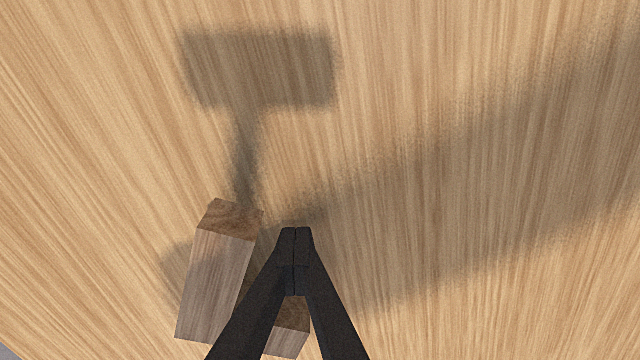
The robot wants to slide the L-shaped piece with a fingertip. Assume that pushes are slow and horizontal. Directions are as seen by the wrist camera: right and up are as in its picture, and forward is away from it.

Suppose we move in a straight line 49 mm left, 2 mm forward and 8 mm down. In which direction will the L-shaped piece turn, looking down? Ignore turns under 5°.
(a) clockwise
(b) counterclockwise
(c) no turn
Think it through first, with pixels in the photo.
The push goes from [296, 240] to [210, 254].
In the photo, it goes mostly left.
The center of mass is at [237, 292]. Projected to the push's height, it's at [239, 286].
The push's line passes above the center of mass.
Pushing left, above the center of mass, turns it counterclockwise.
Answer: b
